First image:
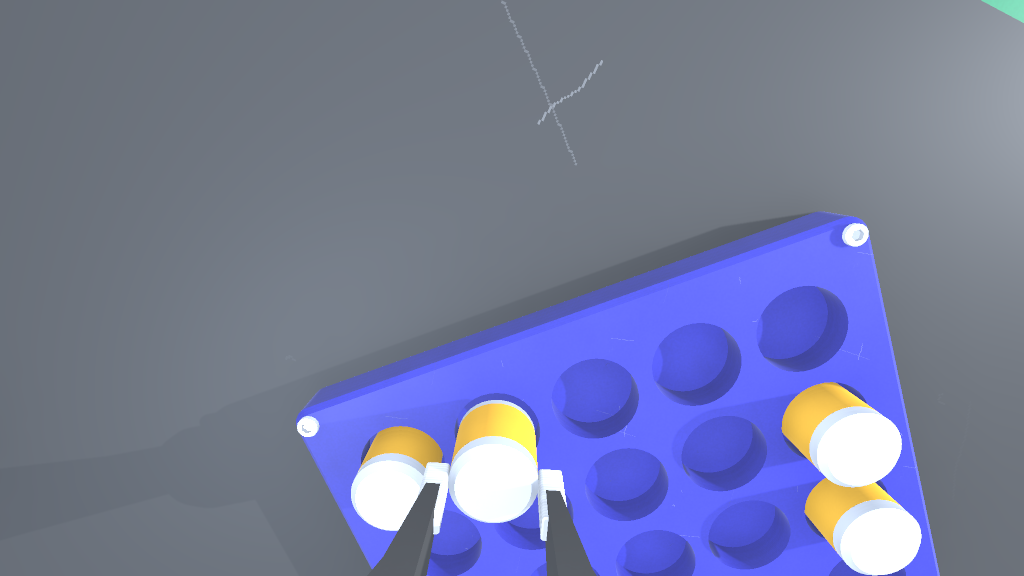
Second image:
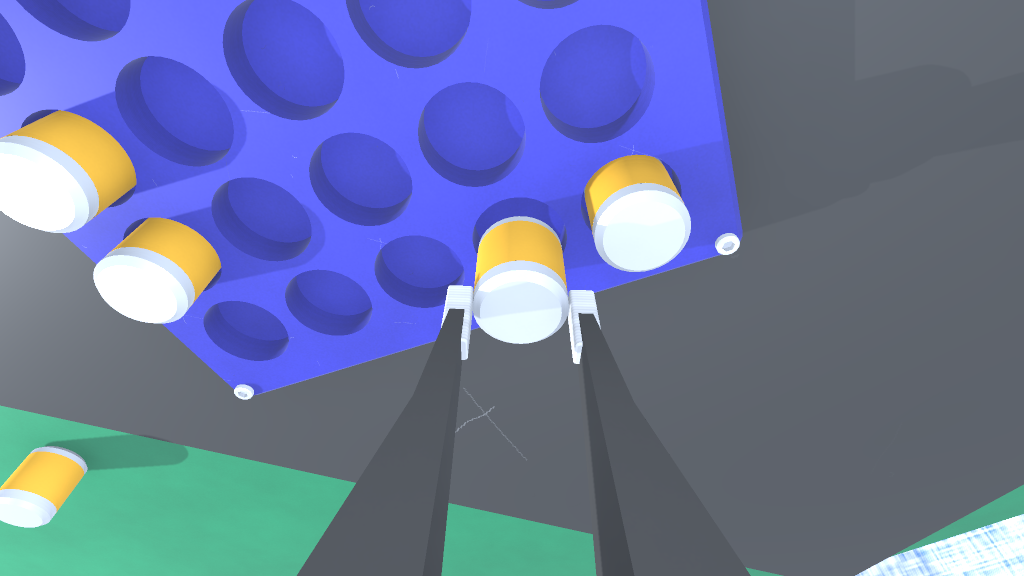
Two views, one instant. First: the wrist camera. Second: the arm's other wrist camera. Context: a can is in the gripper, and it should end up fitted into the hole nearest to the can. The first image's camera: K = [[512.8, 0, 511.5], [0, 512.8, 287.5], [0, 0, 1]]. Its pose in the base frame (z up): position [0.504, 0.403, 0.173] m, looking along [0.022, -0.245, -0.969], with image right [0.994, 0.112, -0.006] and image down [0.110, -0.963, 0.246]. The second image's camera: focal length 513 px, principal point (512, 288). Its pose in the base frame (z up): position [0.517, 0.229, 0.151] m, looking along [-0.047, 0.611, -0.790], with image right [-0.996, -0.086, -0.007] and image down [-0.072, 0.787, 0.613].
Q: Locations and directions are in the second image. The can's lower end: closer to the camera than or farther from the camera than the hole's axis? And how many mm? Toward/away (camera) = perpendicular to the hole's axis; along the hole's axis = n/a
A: 1.7 mm farther
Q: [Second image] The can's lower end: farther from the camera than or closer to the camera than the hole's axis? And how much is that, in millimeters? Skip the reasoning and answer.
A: 1.7 mm farther
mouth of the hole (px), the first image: (497, 432)
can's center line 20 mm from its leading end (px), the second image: (520, 289)
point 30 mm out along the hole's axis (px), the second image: (520, 301)
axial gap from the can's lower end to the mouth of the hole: 2.6 mm
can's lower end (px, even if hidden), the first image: (496, 431)
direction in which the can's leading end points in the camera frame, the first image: [0.01, -0.25, 0.97]
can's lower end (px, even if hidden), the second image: (520, 249)
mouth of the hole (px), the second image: (519, 239)
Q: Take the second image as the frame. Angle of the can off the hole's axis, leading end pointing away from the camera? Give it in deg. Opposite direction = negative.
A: 0
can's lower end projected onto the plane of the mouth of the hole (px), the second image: (519, 244)
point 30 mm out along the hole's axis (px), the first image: (493, 488)
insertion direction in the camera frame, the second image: [0.01, -0.61, 0.79]
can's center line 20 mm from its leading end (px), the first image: (494, 467)
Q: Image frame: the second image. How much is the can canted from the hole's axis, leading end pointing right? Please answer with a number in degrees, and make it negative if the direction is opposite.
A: 0
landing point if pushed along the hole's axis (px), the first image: (497, 427)
